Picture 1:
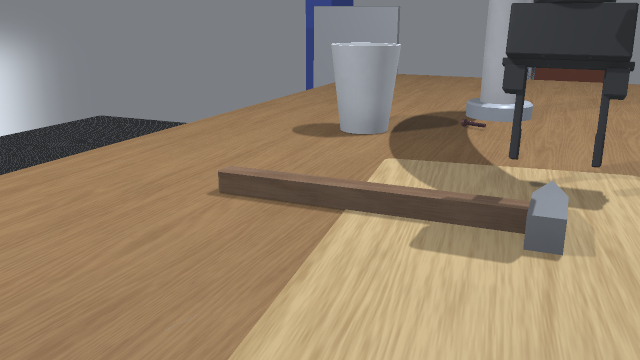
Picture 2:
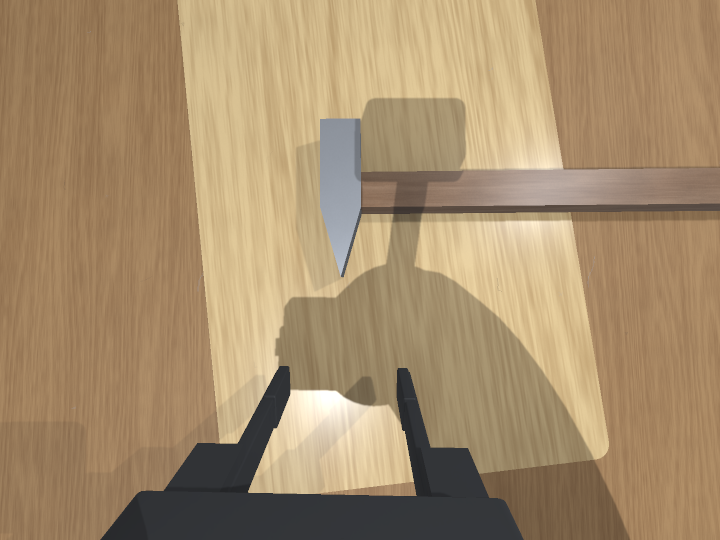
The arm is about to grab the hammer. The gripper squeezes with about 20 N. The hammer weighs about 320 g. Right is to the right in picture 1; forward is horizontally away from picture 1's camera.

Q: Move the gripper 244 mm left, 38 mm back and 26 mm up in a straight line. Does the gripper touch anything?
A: No
